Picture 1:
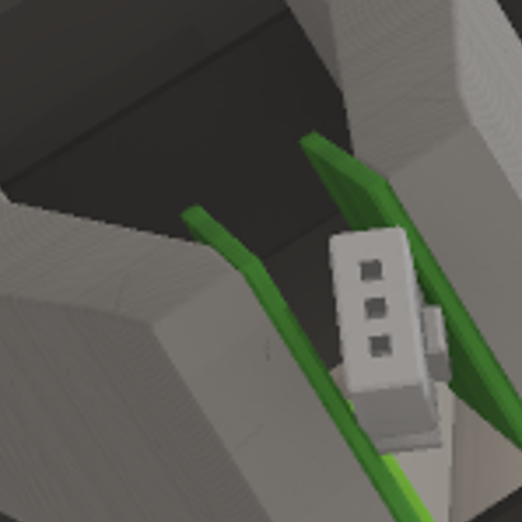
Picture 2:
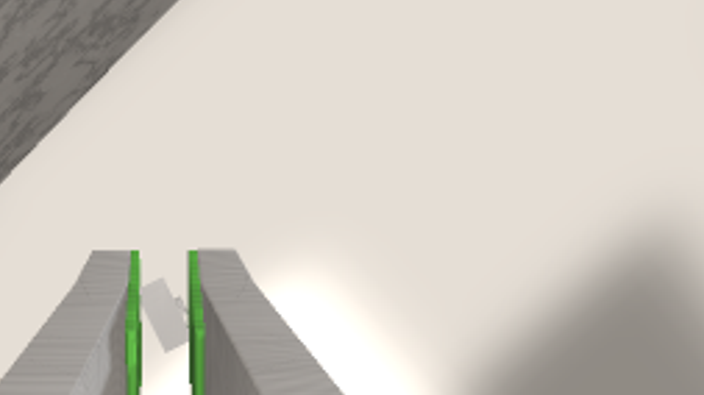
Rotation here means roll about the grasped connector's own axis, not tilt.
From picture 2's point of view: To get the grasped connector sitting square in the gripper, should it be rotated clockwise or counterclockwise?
clockwise
